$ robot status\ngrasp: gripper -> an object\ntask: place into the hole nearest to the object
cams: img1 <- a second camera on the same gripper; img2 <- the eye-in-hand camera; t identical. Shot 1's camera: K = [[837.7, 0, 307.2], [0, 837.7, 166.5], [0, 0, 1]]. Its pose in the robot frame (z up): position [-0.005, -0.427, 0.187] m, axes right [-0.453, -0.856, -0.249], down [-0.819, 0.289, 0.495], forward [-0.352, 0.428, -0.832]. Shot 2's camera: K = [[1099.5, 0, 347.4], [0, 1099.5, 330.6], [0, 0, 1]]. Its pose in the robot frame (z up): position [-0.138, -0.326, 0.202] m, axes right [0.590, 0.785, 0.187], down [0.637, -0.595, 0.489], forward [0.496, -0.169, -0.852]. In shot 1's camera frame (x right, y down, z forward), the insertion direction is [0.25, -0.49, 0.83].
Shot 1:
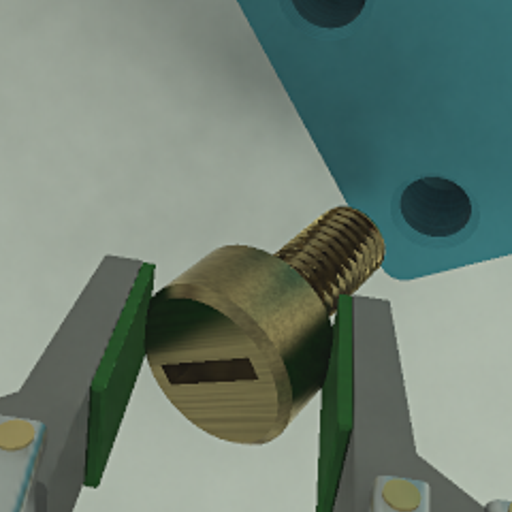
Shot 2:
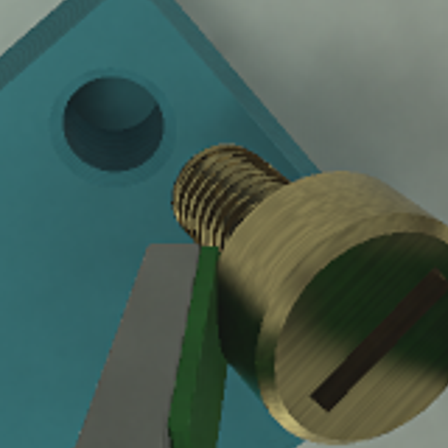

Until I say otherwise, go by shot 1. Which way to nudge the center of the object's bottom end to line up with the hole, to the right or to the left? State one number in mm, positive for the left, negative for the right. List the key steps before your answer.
Leading end at [352, 239], hole at [434, 212]
Gap along the axis ≈ 22.3 mm
Pushed straight in, it lands at [372, 183]
Its miss has a component of 67.2 px to the left
Scale that way ≈ 4.45 px/mm
Offset = 67.2 / 4.45 = 15.1 mm
=> -15.1
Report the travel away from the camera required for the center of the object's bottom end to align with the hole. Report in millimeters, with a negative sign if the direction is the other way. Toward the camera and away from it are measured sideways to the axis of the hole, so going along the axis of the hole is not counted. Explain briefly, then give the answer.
Shot 1: leading end at [352, 239], hole at [434, 212]
Shot 2: leading end at [219, 192], hole at [113, 129]
Let g be the gap along the axis, d the offset away from shot 1's camera, and s the offset to the right in shot 1
s ≈ -15.1 mm
In shot 1 it looks 9.2 mm out along the axis: 0.55 g + 0.83 d + 0.06 s = 9.2
In shot 2 it looks 8.9 mm out along the axis: 0.33 g - 0.94 d + 0.06 s = 8.9
Solving: g = 22.3 mm, d = -2.6 mm
=> 2.6
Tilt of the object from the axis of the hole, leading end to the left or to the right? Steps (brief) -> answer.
Leading end at [352, 239]
30 mm back along its center line: [270, 314]
If it were straight, that would be at [317, 336]
The difference has a component of 51.8 px to the left
At about 5.67 px/mm, that's 51.8 / 5.67 = 9.1 mm
Its rear end leans asin(9.1 / 30) = 18° that way, so its leading end points to the right
=> right
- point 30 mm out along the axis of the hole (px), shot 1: [415, 294]
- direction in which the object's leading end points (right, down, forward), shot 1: [0.53, -0.38, 0.76]
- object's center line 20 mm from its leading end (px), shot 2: [277, 245]
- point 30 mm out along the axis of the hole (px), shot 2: [115, 201]
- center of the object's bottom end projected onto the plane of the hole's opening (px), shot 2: [208, 141]
